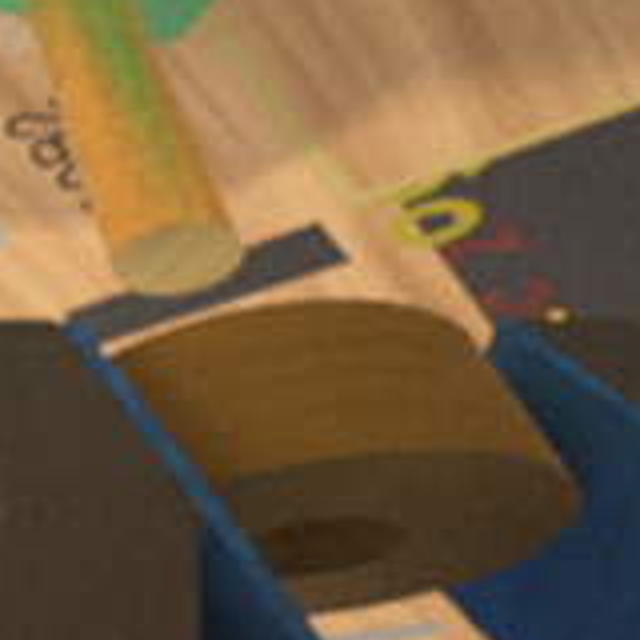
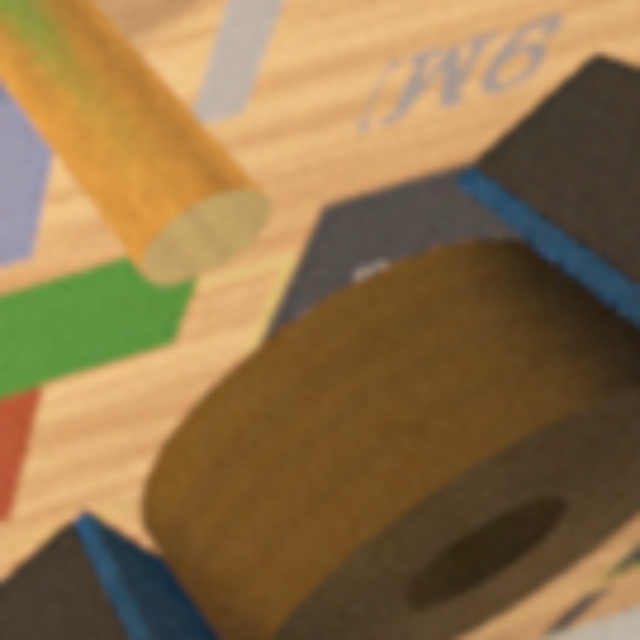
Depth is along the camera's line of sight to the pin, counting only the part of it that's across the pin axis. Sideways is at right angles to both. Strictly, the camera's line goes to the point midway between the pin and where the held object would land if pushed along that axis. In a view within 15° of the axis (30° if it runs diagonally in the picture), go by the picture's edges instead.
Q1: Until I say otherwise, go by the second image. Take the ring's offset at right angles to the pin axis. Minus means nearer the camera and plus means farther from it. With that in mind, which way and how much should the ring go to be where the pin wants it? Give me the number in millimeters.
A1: +1.0 mm
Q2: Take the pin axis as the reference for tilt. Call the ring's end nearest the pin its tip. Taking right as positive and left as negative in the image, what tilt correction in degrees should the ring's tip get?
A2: 5°
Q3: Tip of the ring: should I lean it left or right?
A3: Right.
